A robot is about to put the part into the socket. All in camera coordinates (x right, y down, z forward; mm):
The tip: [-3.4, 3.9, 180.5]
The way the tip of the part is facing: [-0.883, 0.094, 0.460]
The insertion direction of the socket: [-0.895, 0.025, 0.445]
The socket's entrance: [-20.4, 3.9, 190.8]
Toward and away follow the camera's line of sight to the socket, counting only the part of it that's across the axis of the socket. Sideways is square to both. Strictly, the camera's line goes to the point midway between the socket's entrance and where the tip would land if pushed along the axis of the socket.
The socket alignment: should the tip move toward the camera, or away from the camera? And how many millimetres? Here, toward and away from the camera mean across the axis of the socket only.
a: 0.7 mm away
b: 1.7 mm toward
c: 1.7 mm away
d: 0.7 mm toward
c
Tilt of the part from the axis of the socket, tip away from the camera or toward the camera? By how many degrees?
Away, 1.1°
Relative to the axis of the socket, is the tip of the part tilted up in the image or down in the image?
Down
